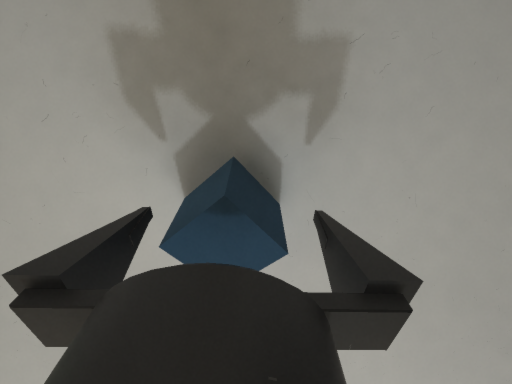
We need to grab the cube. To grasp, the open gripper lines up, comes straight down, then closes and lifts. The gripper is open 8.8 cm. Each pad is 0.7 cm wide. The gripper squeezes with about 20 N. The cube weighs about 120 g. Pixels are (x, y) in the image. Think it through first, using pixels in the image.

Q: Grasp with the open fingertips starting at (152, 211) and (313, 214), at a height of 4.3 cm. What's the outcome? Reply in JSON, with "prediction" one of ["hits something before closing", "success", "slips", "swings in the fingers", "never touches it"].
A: Way in: clear.
The fingers overlap it by 0.8 cm from their tips.
They meet a corner or a slope.
That's too steep for friction to hold.
Answer: {"prediction": "slips"}
